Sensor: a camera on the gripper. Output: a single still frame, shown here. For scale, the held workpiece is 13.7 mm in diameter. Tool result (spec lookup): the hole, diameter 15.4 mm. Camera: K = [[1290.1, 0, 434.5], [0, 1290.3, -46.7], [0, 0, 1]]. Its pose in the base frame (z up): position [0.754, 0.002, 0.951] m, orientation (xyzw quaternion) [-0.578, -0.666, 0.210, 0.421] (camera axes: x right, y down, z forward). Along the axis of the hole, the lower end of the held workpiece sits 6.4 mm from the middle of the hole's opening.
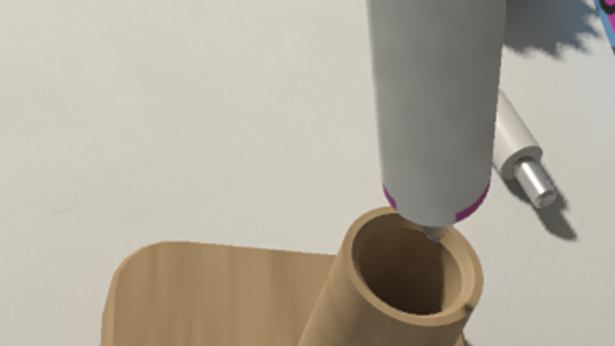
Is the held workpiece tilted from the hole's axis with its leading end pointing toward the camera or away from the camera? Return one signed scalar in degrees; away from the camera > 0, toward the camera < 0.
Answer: +25.7
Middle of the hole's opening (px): (413, 263)
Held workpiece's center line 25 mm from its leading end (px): (435, 161)
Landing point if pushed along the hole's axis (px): (421, 267)
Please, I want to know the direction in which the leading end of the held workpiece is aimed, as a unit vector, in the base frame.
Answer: [-0.34, 0.31, -0.89]
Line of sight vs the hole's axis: 43.5°
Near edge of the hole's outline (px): (395, 301)
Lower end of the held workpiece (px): (435, 238)
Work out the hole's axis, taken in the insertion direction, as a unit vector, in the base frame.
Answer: [0.00, 0.00, -1.00]
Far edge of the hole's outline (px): (431, 228)
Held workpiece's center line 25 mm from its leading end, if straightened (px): (498, 111)
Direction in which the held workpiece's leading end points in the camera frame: [0.00, 0.55, 0.83]
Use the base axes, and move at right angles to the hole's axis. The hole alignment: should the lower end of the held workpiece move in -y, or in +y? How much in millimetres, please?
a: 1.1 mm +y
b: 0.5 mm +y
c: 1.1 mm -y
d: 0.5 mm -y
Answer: c
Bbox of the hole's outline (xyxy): [361, 220, 465, 309]
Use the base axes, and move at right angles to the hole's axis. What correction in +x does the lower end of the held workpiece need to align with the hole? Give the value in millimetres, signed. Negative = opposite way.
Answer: -0.5
